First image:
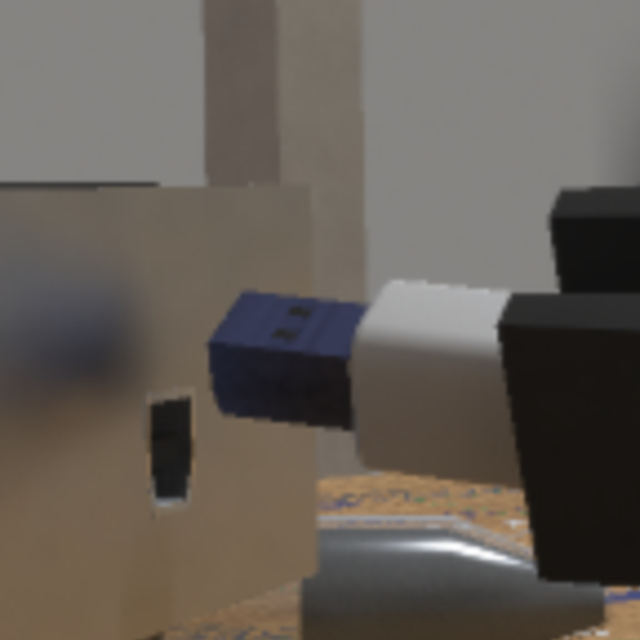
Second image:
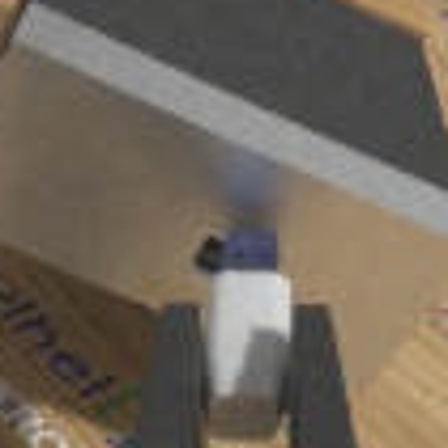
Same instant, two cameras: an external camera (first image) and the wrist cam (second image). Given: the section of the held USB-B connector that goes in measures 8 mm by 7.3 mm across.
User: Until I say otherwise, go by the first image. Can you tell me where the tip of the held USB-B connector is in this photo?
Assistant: (227, 355)

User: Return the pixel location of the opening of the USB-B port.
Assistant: (170, 451)

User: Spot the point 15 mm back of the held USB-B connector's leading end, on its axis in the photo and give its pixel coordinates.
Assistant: (411, 377)

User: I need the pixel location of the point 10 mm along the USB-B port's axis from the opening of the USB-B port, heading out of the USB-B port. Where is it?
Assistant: (291, 454)

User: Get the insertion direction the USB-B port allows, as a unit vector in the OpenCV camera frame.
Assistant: [-0.92, 0.04, 0.38]

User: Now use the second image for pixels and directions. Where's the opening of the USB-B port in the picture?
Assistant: (222, 262)

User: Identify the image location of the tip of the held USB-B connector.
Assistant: (251, 247)

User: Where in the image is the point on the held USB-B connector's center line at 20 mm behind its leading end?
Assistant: (247, 340)

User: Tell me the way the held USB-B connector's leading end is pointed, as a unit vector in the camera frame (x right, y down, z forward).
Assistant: [0.04, -0.44, 0.90]

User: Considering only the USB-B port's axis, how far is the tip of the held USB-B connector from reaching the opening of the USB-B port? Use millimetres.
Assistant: 4 mm

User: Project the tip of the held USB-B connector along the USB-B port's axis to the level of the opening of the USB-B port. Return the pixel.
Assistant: (252, 232)

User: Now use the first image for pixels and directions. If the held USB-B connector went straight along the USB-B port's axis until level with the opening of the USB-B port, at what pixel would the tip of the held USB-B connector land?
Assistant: (176, 355)

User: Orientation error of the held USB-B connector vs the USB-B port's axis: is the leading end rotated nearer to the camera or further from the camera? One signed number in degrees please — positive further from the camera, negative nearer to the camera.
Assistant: -2

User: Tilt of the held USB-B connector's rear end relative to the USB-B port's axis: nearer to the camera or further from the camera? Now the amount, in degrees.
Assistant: 2° further

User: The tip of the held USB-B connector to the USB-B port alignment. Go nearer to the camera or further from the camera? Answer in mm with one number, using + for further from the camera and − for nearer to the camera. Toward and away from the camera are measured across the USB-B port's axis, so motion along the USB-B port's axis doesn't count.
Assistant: -1

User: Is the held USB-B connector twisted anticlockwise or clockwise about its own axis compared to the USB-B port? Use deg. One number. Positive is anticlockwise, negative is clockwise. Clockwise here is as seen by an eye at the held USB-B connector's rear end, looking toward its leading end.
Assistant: 27

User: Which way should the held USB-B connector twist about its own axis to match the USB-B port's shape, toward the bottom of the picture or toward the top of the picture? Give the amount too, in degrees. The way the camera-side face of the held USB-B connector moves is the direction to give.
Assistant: 27° up

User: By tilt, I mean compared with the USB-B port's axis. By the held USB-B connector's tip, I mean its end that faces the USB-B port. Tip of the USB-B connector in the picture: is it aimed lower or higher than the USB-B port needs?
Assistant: higher
